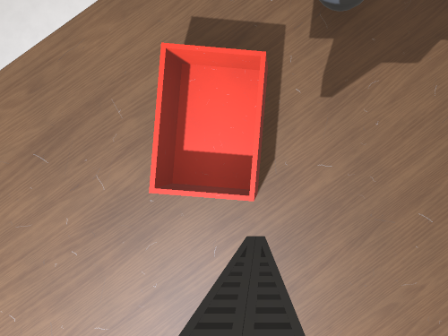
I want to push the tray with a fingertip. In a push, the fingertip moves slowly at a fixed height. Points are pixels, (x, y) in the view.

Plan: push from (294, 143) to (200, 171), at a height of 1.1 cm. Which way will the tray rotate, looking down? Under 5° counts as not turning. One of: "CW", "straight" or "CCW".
CW
